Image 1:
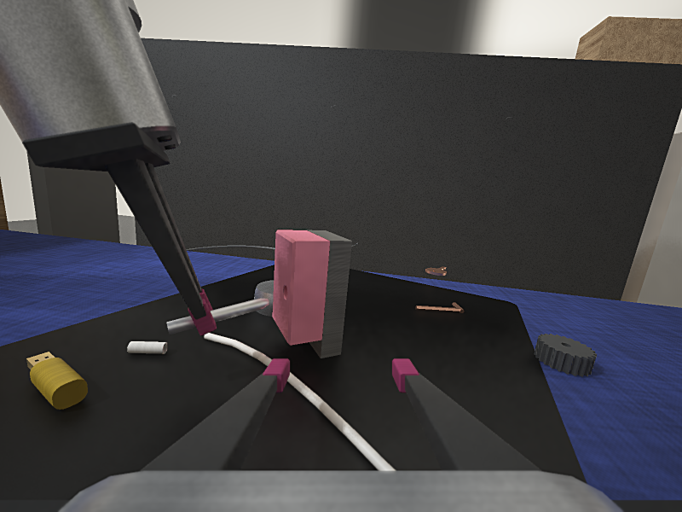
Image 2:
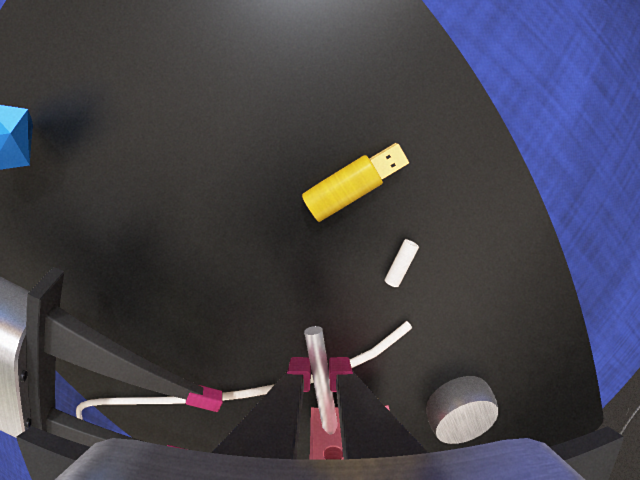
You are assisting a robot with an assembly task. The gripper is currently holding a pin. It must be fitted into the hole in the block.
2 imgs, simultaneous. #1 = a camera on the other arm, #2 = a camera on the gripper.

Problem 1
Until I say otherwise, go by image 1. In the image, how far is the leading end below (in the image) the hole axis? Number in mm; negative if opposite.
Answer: 5
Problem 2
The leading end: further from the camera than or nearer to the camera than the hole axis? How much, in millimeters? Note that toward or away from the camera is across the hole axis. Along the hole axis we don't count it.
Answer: further, 1 mm
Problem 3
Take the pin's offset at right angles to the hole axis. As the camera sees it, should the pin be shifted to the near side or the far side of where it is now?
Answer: the near side
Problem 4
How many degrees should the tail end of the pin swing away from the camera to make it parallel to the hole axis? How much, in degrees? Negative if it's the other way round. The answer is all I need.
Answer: 4.8
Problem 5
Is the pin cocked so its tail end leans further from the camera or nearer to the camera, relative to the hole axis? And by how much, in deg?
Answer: nearer, 4.8°
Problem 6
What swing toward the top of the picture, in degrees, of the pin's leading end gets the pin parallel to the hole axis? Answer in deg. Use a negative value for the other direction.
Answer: -9.6
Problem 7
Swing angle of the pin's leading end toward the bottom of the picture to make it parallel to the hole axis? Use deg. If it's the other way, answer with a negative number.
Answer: 9.6
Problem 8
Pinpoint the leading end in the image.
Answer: (268, 301)
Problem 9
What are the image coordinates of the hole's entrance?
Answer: (285, 292)
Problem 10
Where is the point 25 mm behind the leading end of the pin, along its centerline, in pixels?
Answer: (222, 313)
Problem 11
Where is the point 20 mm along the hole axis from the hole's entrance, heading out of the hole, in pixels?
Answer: (250, 294)
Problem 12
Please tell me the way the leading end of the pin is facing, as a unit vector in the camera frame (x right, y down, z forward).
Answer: [0.82, -0.17, 0.54]
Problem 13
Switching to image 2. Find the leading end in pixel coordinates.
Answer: (331, 431)
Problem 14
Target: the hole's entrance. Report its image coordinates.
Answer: (333, 453)
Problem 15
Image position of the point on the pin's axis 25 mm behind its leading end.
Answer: (323, 386)
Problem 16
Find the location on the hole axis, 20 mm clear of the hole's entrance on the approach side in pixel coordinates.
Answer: (334, 425)
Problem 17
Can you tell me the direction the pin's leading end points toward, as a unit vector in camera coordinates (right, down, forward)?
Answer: [0.14, 0.97, 0.22]
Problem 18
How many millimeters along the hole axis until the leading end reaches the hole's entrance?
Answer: 10 mm
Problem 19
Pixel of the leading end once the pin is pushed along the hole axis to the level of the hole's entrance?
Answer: (330, 445)
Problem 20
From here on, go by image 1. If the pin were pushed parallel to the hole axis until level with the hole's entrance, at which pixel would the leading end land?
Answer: (285, 300)
